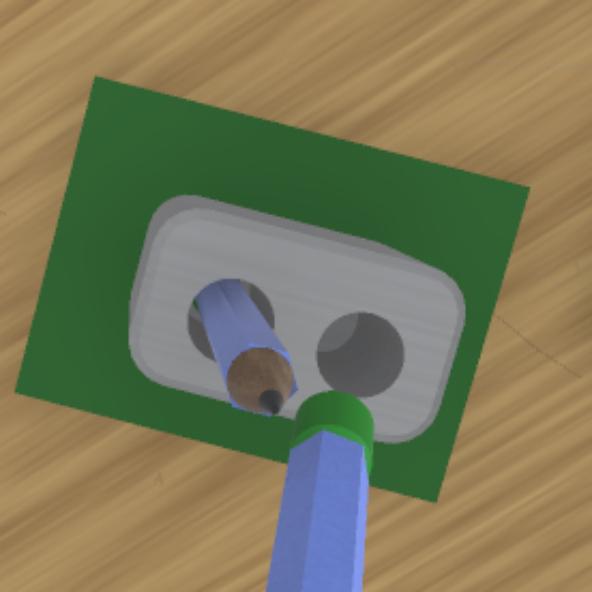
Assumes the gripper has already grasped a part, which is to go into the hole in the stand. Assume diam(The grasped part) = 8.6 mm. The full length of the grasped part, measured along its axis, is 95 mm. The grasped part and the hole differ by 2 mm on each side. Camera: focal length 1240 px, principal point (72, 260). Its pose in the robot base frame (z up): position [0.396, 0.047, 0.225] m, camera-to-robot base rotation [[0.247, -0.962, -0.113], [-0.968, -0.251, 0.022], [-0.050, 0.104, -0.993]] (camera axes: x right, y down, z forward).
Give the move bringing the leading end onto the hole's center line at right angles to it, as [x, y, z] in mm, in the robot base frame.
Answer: [2.4, -10.0, 0.0]
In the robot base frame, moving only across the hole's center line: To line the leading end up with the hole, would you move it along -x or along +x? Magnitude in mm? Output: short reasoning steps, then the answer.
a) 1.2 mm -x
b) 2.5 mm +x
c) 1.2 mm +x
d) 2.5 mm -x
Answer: Move right ≈ 10.3 mm, along [0.25, -0.97, 0.00]
Move down in the image ≈ 0.1 mm, along [-0.97, -0.25, 0.00]
x: 10.3 × 0.25 + 0.1 × -0.97 = 2.5 mm
Final answer: b
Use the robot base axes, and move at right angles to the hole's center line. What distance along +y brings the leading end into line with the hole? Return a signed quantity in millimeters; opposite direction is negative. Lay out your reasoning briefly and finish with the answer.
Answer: Move right ≈ 10.3 mm, along [0.25, -0.97, 0.00]
Move down in the image ≈ 0.1 mm, along [-0.97, -0.25, 0.00]
y: 10.3 × -0.97 + 0.1 × -0.25 = -10.0 mm
Final answer: -10.0
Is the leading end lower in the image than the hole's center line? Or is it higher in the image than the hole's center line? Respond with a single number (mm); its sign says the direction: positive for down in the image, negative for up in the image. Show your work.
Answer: Leading end at (334, 420), hole at (360, 355)
Gap along the axis ≈ 41.7 mm
Pushed straight in, it lands at (288, 353)
Its miss has a component of 1.0 px up in the image
Scale that way ≈ 6.84 px/mm
Offset = 1.0 / 6.84 = 0.1 mm
Final answer: -0.1
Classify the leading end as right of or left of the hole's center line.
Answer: left
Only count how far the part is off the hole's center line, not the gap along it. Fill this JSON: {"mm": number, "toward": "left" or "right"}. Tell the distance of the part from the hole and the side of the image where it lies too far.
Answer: {"mm": 10.3, "toward": "left"}
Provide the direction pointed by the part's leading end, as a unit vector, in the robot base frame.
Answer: [0.32, -0.12, -0.94]
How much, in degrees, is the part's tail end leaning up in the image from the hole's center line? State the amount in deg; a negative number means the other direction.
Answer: -16
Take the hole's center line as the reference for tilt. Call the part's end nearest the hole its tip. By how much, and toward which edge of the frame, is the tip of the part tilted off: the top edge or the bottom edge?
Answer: 16° toward the top edge
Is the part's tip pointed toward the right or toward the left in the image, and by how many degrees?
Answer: Toward the right, 12°
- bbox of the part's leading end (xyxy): [304, 394, 365, 446]
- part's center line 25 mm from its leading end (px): (319, 553)
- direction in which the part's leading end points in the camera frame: [0.25, -0.38, 0.89]
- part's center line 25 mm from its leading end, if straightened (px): (378, 484)
